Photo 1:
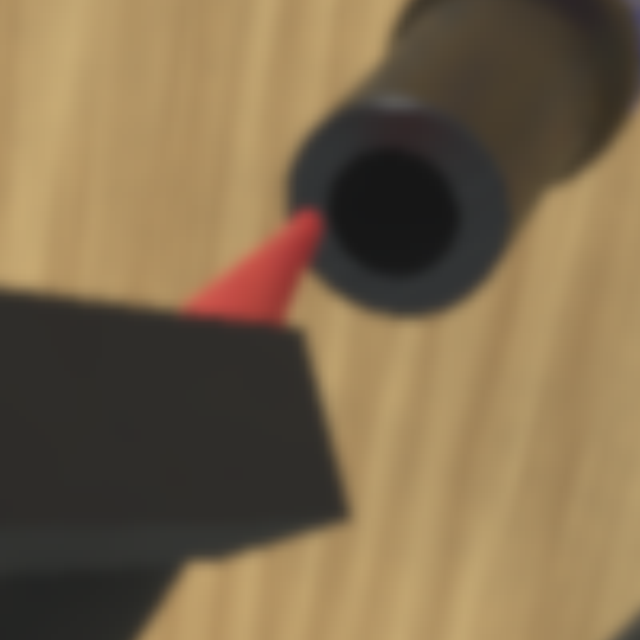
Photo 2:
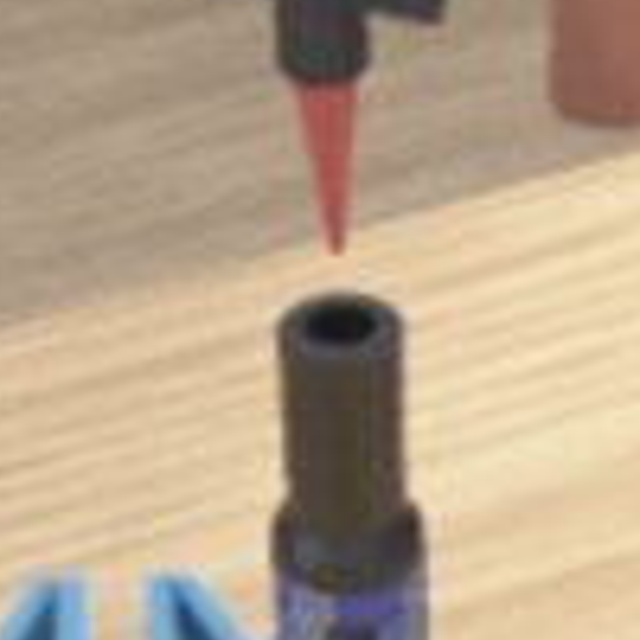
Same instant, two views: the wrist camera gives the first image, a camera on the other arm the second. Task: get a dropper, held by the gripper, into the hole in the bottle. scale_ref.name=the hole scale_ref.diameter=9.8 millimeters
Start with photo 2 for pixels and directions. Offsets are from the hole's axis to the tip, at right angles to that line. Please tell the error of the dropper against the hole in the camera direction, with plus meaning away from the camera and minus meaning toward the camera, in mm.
+4 mm
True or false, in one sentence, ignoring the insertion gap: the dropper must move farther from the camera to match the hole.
False, it must not move farther from the camera.
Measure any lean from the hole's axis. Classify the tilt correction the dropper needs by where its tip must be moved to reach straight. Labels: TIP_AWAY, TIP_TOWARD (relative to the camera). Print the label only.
TIP_TOWARD
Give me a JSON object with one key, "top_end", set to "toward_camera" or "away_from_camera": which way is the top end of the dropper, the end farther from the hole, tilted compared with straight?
{"top_end": "toward_camera"}
